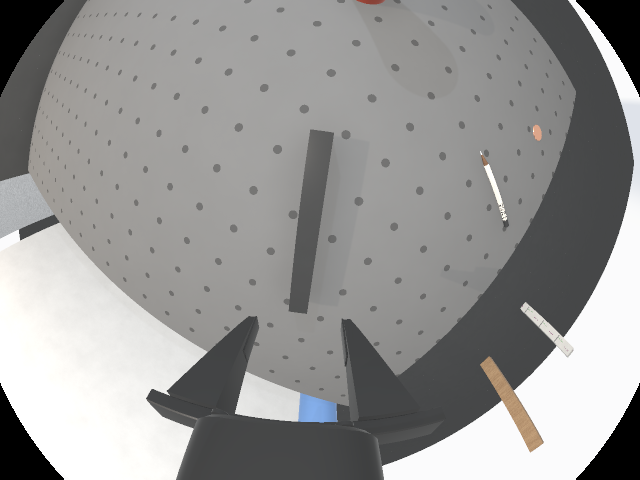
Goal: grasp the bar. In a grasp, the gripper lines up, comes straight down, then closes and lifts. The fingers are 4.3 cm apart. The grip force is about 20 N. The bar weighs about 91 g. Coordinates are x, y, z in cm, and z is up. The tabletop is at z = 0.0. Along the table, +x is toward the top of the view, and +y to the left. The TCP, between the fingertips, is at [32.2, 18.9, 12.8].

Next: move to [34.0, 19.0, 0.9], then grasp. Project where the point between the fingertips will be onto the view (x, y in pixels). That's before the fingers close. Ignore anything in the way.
[308, 225]

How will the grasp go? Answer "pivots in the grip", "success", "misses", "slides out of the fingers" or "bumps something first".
success

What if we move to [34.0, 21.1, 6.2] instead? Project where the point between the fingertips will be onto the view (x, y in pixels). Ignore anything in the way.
[276, 245]

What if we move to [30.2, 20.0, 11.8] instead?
[285, 337]
